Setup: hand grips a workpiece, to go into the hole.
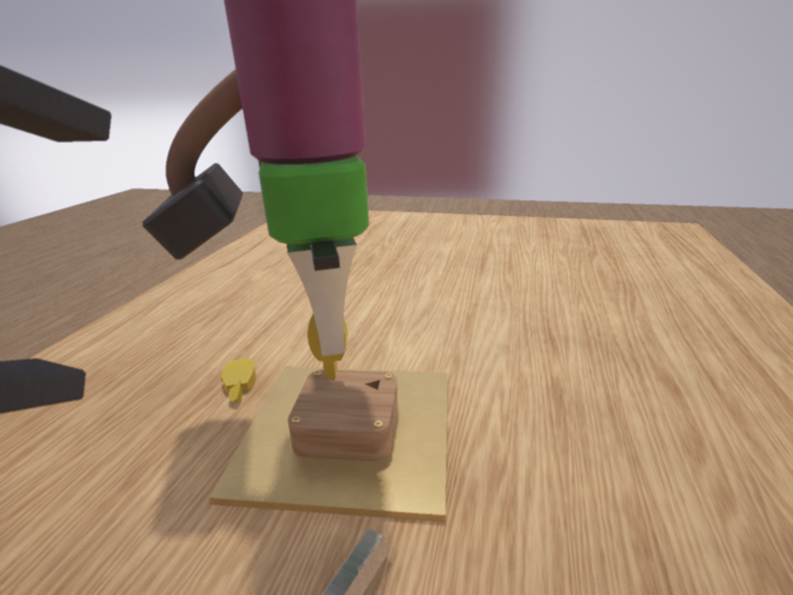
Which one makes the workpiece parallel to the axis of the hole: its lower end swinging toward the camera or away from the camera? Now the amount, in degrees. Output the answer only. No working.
toward, 1°
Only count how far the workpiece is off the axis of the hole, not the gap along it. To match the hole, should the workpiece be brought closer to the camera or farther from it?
Closer
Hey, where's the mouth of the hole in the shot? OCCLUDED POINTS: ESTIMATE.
(374, 384)
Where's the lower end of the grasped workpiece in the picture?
(333, 379)
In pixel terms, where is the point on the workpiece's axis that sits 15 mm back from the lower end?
(330, 358)
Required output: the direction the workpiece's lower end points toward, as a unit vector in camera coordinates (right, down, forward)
[0.04, 0.90, 0.44]
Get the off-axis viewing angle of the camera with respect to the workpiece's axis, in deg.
55°
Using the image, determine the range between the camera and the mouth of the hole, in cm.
27.8 cm
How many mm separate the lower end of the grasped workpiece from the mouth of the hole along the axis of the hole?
2.3 mm
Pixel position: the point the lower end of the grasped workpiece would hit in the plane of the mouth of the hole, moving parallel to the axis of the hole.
(333, 382)
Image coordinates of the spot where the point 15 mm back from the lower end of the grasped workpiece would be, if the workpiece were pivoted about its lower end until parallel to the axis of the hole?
(330, 357)
